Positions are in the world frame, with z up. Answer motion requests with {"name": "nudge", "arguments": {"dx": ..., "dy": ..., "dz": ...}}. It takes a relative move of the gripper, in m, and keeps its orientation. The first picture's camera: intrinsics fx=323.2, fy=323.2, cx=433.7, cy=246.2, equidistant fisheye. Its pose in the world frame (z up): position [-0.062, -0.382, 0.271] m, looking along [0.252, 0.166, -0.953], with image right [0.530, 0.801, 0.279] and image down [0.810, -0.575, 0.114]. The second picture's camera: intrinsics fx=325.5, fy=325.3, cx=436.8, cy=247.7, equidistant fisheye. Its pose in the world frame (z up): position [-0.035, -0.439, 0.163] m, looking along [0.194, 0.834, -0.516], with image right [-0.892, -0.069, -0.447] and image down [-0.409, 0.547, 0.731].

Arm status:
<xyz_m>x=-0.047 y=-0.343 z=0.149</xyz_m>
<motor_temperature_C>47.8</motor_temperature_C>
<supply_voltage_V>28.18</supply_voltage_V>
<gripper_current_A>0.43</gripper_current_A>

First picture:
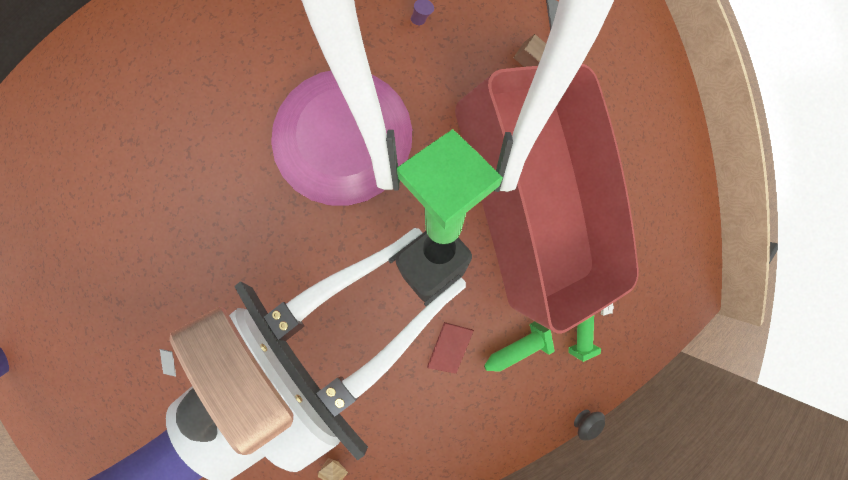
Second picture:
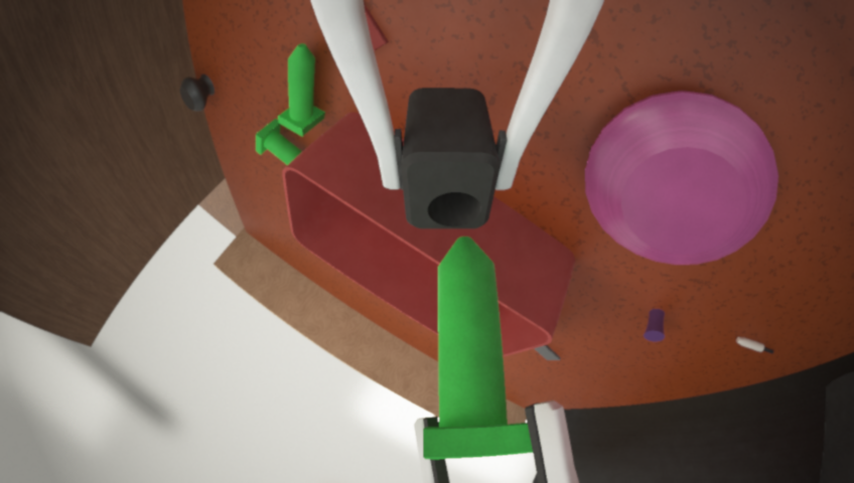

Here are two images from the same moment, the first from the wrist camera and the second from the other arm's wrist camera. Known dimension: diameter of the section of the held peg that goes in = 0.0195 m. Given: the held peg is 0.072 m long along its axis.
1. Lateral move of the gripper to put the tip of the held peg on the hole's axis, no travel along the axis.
{"name": "nudge", "arguments": {"dx": 0.003, "dy": -0.005, "dz": 0.002}}
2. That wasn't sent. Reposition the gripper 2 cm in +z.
{"name": "nudge", "arguments": {"dx": 0.000, "dy": 0.000, "dz": 0.020}}
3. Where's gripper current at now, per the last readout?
0.43 A
